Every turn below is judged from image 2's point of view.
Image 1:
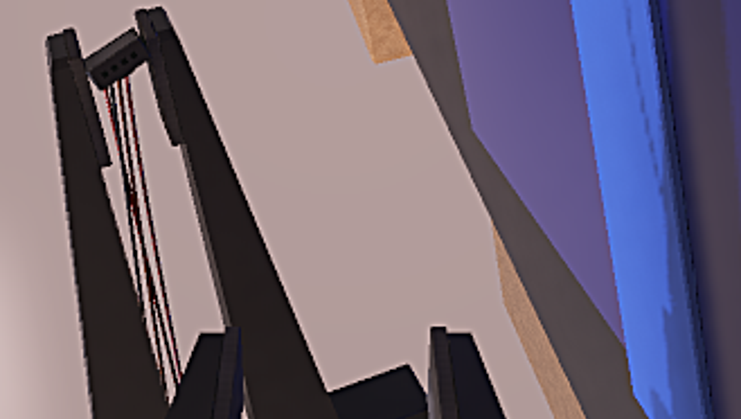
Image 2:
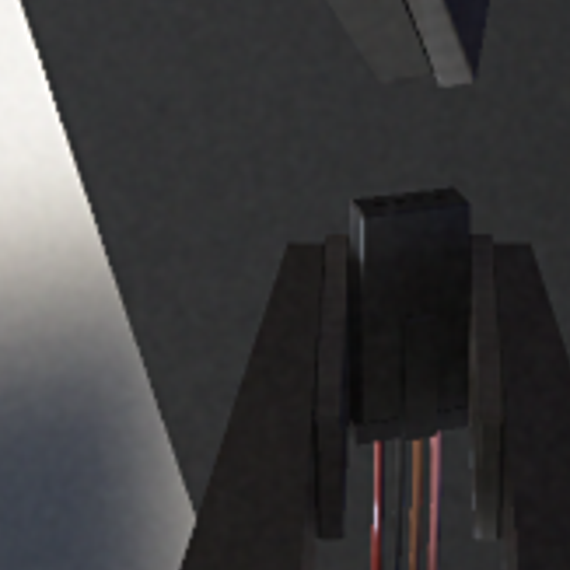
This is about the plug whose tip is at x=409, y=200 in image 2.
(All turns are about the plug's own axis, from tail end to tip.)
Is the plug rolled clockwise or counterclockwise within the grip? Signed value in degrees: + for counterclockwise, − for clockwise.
18

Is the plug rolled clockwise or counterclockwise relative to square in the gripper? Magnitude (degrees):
18 degrees counterclockwise
